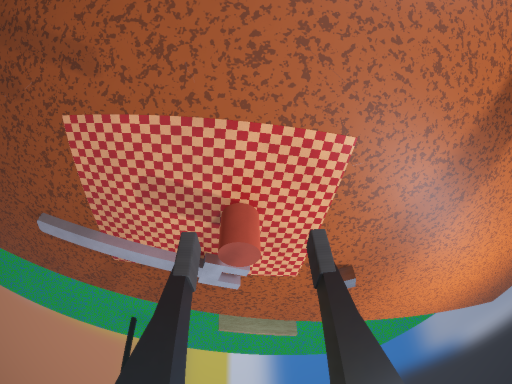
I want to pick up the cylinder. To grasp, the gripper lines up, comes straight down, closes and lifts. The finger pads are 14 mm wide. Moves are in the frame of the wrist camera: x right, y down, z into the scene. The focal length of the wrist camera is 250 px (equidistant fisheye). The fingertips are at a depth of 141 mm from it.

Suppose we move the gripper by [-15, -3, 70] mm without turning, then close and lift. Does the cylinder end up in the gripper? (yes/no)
no

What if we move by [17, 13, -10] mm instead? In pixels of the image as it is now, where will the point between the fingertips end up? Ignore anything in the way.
[284, 267]

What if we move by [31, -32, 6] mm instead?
[306, 185]

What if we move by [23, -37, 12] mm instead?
[291, 177]

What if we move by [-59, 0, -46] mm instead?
[116, 255]

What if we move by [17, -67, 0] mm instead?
[282, 123]

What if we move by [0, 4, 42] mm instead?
[254, 234]

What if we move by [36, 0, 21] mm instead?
[308, 233]

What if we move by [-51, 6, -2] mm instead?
[166, 250]
